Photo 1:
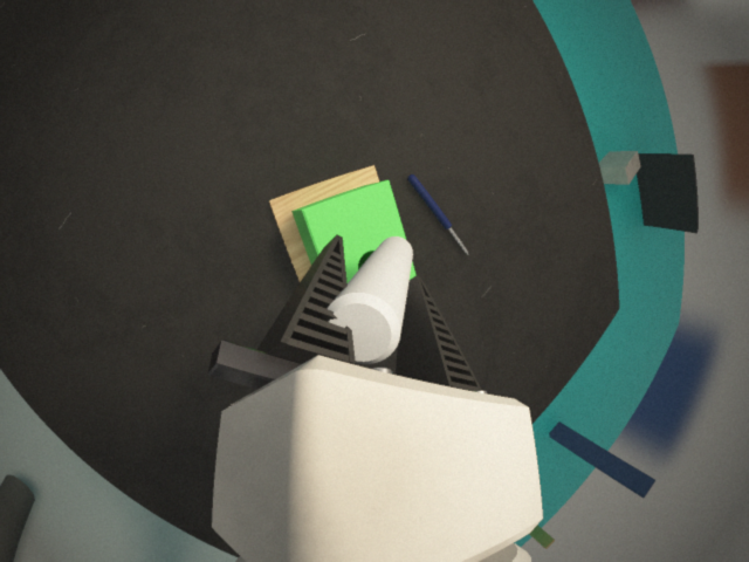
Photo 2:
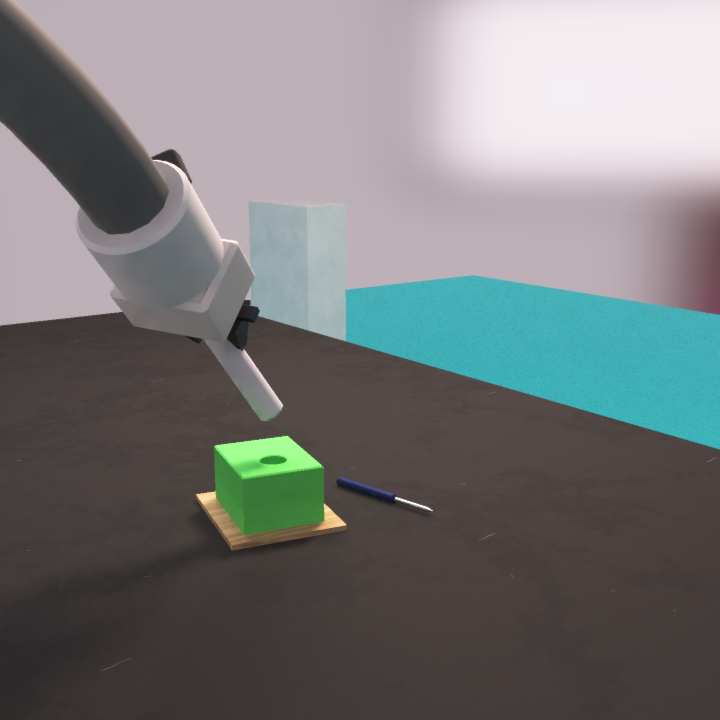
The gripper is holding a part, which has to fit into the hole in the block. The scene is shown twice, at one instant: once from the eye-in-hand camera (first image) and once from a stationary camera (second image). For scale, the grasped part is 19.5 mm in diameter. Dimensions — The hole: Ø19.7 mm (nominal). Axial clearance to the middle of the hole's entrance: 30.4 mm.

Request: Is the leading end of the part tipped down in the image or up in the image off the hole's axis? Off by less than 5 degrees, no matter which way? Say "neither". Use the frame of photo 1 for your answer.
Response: up
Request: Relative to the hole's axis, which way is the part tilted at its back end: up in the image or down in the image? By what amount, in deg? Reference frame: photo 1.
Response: down, 13 degrees
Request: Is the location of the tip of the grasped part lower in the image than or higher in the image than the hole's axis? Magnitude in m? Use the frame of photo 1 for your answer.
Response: higher, 0.012 m
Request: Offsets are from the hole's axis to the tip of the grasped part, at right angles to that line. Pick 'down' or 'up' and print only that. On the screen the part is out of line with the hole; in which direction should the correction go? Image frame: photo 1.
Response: down
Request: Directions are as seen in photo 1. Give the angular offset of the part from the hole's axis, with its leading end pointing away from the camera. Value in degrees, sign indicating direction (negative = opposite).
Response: 30
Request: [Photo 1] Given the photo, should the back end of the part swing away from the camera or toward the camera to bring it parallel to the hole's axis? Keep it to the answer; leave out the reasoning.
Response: away
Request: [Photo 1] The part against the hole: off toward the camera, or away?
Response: toward the camera
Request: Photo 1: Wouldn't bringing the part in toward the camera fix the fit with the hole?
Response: No
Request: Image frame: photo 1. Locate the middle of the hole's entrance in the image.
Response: (372, 266)
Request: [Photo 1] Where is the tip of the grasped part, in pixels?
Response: (395, 253)
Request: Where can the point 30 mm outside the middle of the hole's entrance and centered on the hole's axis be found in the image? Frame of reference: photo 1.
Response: (393, 274)
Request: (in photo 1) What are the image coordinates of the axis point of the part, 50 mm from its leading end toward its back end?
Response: (385, 276)
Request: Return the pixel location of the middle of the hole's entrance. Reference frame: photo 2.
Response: (273, 459)
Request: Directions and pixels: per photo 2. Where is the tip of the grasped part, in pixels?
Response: (273, 414)
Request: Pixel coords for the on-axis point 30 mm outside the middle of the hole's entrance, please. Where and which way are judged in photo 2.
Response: (272, 419)
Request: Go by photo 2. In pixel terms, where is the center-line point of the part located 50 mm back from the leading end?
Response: (234, 359)
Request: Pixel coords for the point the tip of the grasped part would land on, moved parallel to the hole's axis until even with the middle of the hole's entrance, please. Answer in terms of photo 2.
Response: (274, 454)
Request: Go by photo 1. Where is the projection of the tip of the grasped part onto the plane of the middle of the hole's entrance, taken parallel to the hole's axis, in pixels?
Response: (373, 247)
